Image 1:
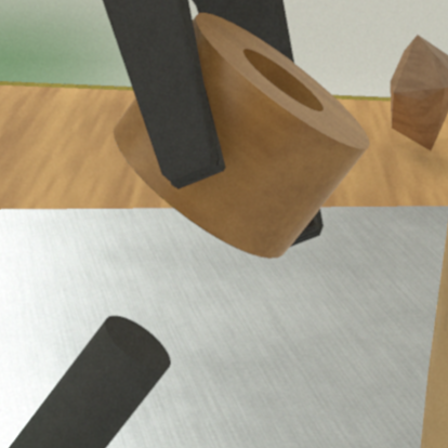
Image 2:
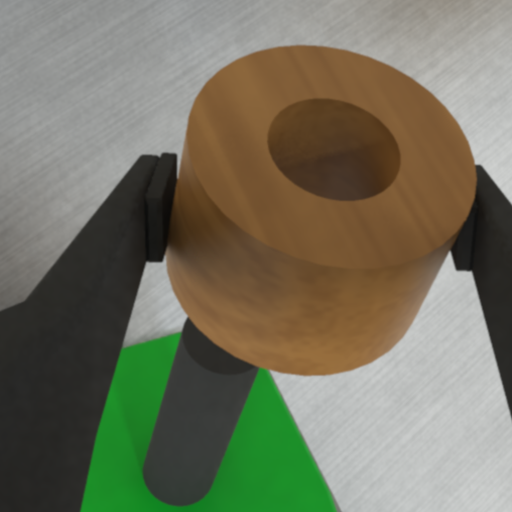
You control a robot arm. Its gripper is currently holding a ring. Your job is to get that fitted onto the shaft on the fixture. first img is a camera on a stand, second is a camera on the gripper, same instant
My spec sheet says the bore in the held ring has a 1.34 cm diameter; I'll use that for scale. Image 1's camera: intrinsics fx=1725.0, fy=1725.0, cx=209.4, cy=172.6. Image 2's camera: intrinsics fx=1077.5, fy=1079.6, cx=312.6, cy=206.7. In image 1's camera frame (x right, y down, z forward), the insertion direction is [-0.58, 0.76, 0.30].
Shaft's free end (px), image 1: (138, 342)
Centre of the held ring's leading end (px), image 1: (199, 190)
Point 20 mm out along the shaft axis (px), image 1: (219, 236)
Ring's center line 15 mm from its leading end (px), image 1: (264, 105)
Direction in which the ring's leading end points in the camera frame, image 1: [-0.59, 0.77, 0.26]
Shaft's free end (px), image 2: (225, 337)
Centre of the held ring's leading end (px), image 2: (295, 263)
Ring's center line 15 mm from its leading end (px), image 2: (325, 176)
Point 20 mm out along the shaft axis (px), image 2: (257, 243)
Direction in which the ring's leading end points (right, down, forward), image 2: [-0.21, 0.62, 0.75]
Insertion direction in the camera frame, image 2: [-0.25, 0.63, 0.73]
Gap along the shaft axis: 24 mm
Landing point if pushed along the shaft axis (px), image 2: (251, 374)
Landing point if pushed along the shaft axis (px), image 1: (102, 317)
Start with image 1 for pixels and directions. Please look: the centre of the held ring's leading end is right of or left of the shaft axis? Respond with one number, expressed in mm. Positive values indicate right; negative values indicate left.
-6
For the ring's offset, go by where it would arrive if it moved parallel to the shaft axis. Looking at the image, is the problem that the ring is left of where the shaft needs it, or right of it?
It's left of it.
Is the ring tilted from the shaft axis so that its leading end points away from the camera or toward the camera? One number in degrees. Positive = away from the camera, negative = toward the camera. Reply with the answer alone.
-2
